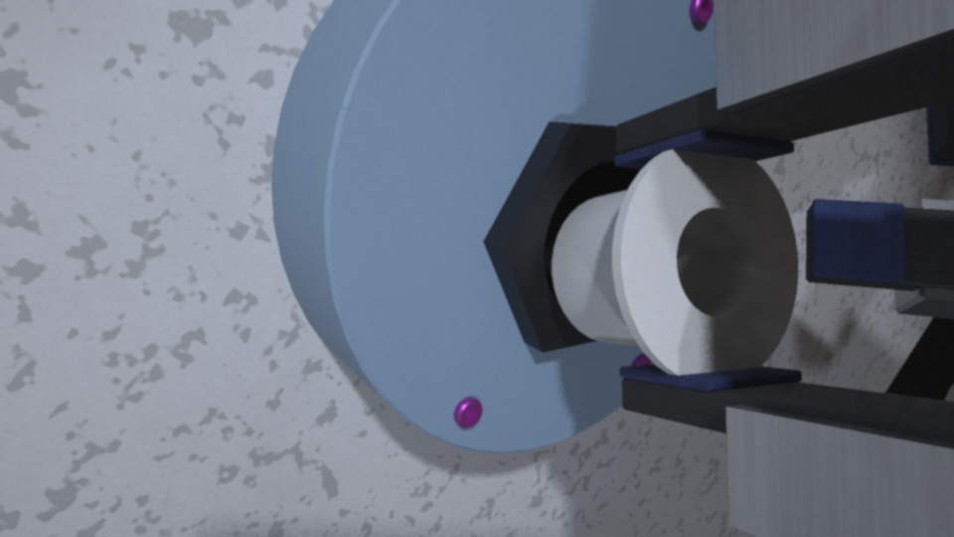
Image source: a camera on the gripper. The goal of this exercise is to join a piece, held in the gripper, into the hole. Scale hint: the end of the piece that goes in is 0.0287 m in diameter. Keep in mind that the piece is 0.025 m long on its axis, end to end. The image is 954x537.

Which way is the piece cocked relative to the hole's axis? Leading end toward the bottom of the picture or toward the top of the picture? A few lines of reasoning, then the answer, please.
Leading end at (613, 269)
20 mm back along its center line: (691, 263)
If it were straight, that would be at (701, 300)
The difference has a component of 31.5 px toward the top of the picture
At about 5.99 px/mm, that's 31.5 / 5.99 = 5.3 mm
Its tail end leans asin(5.3 / 20) = 15° that way, so its leading end points toward the bottom of the picture
Answer: down

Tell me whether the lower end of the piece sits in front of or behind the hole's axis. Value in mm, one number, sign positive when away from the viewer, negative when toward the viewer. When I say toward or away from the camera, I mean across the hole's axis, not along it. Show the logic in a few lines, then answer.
Leading end at (613, 269), hole at (603, 240)
Gap along the axis ≈ 5.1 mm
Pushed straight in, it lands at (595, 262)
Its miss has a component of 0.4 px toward the viewer
Scale that way ≈ 3.34 px/mm
Offset = 0.4 / 3.34 = 0.1 mm
Answer: -0.1

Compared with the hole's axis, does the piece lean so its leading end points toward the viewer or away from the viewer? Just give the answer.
away

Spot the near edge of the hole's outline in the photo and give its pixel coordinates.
(549, 221)

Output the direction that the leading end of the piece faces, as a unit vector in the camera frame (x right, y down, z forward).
[-0.45, 0.04, 0.89]

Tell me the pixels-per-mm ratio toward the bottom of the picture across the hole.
5.0
